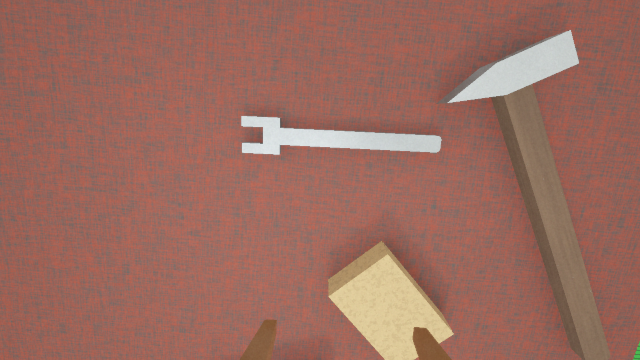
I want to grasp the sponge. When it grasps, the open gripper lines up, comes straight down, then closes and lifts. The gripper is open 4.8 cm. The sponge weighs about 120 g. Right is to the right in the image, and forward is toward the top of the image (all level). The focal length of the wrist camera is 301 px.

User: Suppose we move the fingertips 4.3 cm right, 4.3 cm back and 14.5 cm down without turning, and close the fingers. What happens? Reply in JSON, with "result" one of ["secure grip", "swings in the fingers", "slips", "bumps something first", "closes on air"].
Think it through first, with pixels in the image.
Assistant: Open fingertips: (355, 253) and (412, 255)
Their height above the table: 1.0 cm
Way in: clear.
The fingers overlap it by 1.6 cm from their tips.
They meet a corner or a slope.
That's too steep for friction to hold.
Answer: {"result": "slips"}

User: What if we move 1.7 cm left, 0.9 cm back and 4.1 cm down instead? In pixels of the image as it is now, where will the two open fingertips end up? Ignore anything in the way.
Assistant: (256, 283) and (353, 287)

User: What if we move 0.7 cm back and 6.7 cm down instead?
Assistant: (295, 256) and (379, 260)

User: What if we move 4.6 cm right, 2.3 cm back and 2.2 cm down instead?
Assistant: (391, 337) and (501, 342)

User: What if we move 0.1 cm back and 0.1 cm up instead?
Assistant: (276, 330) and (413, 337)

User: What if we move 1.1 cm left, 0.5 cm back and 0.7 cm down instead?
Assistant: (251, 325) and (378, 331)

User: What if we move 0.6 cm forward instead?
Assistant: (276, 310) and (414, 317)
